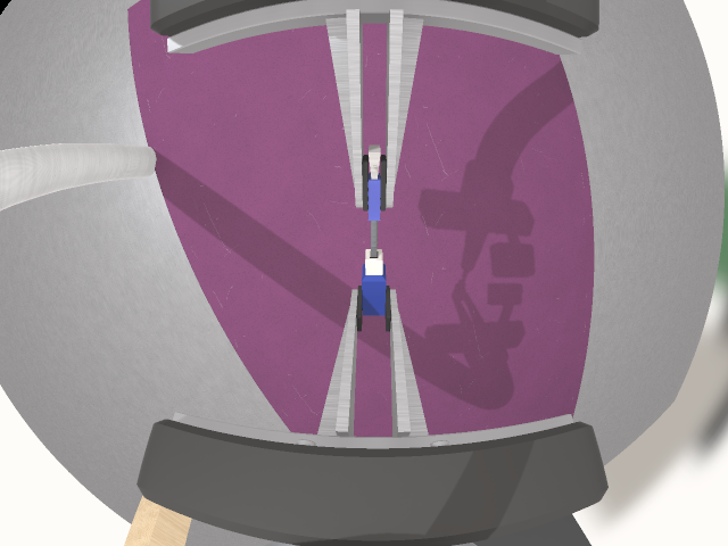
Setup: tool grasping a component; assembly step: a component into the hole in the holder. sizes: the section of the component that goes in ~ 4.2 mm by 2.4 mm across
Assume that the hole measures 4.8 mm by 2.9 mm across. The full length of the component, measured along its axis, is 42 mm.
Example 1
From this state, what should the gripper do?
It's lined up and straight, so slide it straight in.
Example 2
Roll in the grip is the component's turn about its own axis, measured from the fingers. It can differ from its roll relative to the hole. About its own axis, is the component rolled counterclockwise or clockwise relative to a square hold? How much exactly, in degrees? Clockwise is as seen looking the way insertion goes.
Hard to tell from this view: somewhere between 31° clockwise and 14° counterclockwise. A closer look or another angle would help.
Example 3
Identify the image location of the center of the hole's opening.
(374, 254)
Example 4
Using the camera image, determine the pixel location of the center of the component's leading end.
(374, 254)
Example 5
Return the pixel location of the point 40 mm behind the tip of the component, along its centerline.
(374, 153)
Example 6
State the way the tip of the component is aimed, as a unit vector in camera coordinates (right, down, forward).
[0.00, 0.78, 0.63]
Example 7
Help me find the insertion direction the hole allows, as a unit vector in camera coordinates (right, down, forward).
[0.00, 0.78, 0.63]
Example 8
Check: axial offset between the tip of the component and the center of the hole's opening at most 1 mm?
Yes
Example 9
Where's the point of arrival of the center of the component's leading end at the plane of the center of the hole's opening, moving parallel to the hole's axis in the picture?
(374, 254)
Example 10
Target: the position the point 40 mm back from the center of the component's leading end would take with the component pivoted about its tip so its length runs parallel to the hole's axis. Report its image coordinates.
(374, 153)
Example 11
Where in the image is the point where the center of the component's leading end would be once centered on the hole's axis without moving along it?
(374, 254)
